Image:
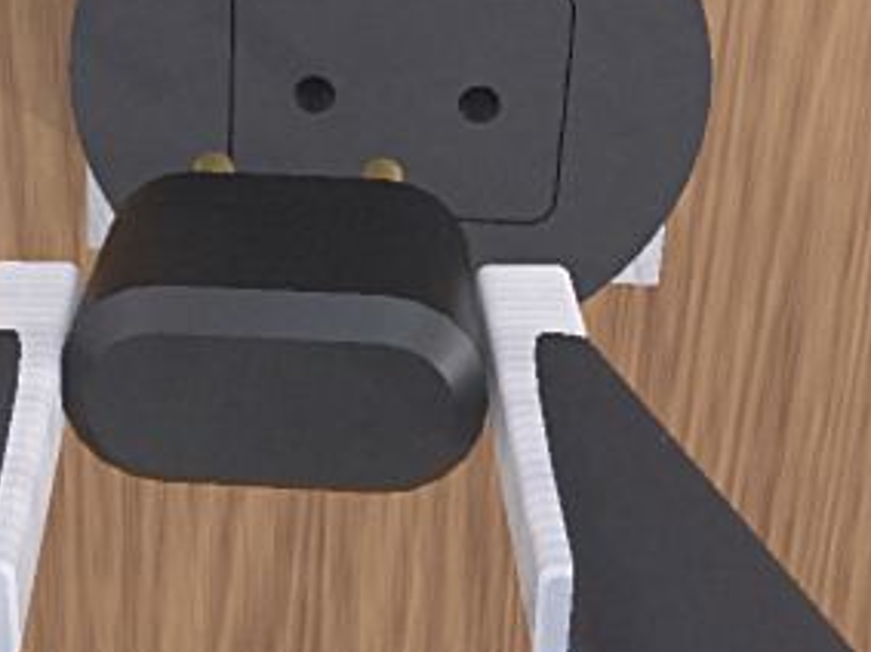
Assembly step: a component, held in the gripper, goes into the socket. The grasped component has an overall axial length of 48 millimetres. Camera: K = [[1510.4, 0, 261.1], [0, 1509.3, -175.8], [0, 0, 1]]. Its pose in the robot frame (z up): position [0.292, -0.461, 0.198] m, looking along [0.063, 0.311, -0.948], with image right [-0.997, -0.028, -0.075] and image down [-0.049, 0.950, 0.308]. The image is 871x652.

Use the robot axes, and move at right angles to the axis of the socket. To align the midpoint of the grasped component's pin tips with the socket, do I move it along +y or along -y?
-y
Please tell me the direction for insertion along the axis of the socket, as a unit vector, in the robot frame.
[0.00, 0.00, -1.00]
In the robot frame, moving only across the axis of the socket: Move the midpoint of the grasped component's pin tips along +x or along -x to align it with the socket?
-x
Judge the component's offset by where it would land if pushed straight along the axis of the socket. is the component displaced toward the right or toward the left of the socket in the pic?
toward the left
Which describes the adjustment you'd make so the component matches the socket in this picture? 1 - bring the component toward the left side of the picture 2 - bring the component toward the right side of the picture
2
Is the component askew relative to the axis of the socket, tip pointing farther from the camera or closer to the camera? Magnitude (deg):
Farther, 7 deg
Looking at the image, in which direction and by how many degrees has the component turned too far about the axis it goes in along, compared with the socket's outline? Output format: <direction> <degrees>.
counterclockwise 2
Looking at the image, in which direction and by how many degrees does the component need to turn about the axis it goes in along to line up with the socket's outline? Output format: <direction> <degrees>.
clockwise 2
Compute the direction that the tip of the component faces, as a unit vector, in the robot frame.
[0.00, 0.13, -0.99]
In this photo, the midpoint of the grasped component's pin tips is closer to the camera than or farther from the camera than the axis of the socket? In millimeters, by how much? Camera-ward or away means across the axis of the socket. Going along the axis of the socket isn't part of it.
Farther, 6.4 mm
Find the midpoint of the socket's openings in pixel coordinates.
(396, 99)
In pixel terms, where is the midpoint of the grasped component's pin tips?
(298, 171)
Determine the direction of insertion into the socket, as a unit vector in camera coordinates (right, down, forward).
[0.07, -0.31, 0.95]
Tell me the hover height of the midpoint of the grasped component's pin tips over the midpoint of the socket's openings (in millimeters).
6.3 mm
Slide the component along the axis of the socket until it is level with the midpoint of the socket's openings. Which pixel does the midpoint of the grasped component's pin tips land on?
(301, 143)
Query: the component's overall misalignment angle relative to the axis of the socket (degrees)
7 deg
